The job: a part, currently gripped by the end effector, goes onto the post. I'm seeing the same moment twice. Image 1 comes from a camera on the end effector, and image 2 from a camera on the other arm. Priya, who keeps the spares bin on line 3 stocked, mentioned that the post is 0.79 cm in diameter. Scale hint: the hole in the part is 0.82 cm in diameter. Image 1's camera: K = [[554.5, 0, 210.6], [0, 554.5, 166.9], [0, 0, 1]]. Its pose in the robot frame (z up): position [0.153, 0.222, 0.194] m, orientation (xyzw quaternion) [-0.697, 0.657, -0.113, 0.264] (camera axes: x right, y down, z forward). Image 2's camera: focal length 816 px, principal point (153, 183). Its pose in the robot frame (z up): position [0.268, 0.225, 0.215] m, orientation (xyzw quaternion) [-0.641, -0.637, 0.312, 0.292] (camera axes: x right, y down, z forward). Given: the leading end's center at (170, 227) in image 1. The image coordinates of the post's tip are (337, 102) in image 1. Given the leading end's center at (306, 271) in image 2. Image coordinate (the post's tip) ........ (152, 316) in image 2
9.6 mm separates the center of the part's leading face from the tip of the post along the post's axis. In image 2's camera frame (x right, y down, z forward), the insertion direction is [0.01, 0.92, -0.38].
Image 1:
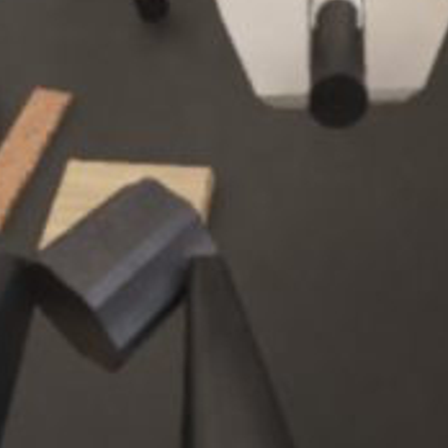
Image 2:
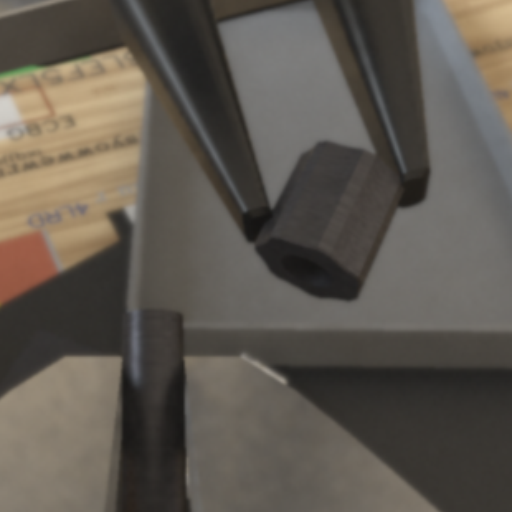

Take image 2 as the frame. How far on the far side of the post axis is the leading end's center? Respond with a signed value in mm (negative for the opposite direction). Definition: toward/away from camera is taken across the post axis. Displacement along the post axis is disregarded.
15

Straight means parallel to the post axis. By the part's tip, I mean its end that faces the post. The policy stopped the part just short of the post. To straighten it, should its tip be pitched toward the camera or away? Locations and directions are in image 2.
Its tip should be pitched away from the camera.

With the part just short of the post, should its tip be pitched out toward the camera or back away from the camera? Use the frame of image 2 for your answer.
Back away from the camera

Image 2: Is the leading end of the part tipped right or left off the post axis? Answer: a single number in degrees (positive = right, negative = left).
-28

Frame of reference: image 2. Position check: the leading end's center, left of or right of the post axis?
right

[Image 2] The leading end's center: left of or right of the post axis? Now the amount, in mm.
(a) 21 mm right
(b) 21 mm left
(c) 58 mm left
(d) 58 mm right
a

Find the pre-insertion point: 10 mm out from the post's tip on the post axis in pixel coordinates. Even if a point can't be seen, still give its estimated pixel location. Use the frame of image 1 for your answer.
(338, 138)

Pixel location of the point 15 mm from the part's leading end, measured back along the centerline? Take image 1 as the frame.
(88, 300)

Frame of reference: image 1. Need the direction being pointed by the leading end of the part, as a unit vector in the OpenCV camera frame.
[0.62, -0.52, 0.59]

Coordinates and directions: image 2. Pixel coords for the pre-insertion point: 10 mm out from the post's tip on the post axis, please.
(152, 241)

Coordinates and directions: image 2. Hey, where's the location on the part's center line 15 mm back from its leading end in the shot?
(344, 190)

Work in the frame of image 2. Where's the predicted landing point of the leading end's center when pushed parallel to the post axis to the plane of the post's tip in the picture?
(311, 336)

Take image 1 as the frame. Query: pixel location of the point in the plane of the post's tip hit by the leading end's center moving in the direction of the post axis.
(186, 189)
